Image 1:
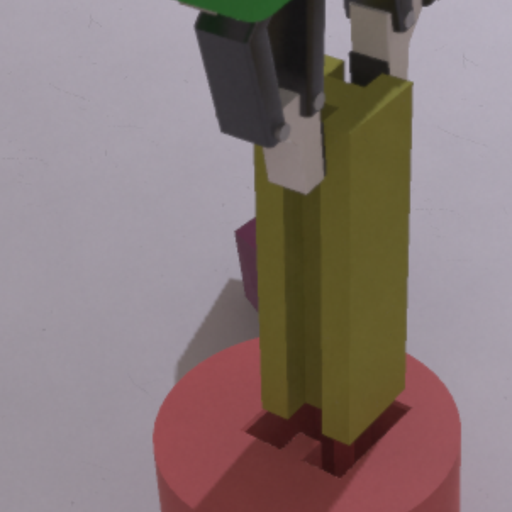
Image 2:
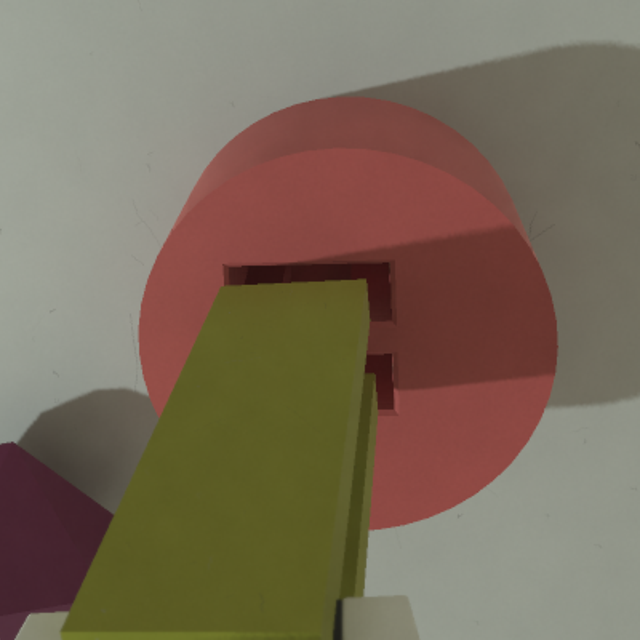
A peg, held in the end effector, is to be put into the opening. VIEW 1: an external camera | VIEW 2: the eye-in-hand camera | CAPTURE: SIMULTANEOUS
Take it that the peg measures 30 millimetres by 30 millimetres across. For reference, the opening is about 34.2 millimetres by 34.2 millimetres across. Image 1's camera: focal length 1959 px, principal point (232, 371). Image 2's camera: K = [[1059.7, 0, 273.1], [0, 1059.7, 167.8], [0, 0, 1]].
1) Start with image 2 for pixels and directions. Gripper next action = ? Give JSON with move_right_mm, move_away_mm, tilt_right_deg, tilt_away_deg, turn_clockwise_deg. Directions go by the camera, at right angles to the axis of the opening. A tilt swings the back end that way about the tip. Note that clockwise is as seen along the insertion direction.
{"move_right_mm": 2.3, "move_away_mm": 1.0, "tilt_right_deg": 3, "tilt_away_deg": -1, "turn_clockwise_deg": 3}
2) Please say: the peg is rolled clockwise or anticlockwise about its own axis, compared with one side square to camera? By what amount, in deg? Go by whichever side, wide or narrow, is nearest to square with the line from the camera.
Anticlockwise, 18°
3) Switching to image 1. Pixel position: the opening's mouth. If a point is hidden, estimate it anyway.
(326, 419)
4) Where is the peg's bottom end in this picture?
(333, 398)
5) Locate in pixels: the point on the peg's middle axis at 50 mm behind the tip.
(333, 257)
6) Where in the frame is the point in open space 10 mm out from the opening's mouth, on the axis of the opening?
(325, 393)
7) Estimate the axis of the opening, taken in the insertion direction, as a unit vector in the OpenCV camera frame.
[0.06, 0.76, 0.65]
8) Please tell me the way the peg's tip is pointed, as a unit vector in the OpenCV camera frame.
[0.03, 0.78, 0.62]
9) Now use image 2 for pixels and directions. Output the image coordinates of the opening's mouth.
(312, 340)
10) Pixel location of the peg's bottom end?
(300, 349)
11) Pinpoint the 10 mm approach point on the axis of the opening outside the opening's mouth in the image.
(309, 361)
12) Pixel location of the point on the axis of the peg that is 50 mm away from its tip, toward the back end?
(266, 486)
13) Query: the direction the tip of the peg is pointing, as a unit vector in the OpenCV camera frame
[0.13, -0.28, 0.95]
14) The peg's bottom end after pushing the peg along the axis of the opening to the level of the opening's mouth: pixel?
(302, 335)
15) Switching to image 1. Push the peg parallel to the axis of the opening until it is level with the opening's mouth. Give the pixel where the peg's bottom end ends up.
(334, 416)
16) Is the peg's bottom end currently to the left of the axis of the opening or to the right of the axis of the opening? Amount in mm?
Right, 2 mm
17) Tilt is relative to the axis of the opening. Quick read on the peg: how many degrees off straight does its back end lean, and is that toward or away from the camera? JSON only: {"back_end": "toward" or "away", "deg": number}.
{"back_end": "away", "deg": 2}
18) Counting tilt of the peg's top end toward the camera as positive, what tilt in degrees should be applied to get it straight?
2°
